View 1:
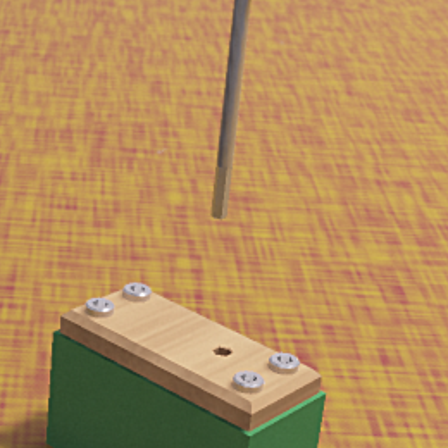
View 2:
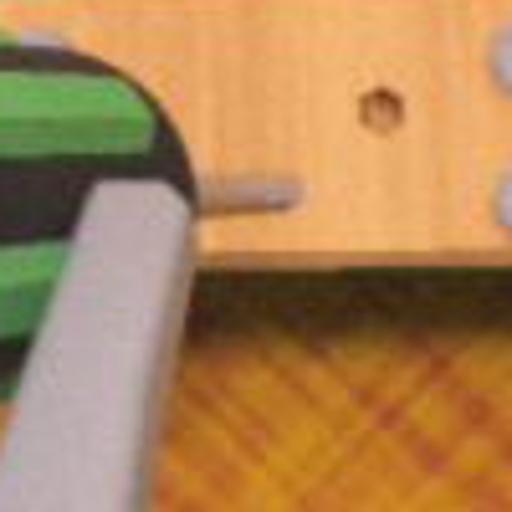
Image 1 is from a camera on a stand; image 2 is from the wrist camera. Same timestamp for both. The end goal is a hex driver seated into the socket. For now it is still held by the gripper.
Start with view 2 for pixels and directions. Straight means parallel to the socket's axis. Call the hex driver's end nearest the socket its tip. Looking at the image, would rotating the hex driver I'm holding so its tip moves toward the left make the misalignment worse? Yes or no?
No
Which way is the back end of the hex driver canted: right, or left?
It's canted left.
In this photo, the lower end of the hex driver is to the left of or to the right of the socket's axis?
left
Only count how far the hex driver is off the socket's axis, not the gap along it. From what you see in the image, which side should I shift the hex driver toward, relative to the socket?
The right
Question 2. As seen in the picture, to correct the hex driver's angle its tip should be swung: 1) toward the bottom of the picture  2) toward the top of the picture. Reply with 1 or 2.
2
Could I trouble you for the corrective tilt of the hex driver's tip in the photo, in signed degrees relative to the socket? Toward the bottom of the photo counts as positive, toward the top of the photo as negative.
-4°
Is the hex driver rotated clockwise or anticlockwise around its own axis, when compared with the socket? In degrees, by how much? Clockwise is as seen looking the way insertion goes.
Hard to tell from this view: somewhere between 15° clockwise and 16° anticlockwise. A closer look or another angle would help.
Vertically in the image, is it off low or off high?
Low
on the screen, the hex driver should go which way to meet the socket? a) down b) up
b
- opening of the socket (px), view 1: (222, 350)
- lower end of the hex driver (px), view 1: (218, 217)
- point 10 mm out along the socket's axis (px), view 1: (227, 305)
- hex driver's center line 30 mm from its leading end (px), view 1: (236, 58)
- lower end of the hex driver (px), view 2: (285, 189)
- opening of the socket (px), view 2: (380, 112)
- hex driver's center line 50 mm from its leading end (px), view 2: (59, 206)
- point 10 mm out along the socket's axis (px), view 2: (358, 120)
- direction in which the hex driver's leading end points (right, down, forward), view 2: [0.15, -0.05, 0.99]
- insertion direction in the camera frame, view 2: [0.09, -0.12, 0.99]
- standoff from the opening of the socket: 29 mm
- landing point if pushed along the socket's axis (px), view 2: (356, 156)
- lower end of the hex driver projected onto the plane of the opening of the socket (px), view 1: (203, 352)
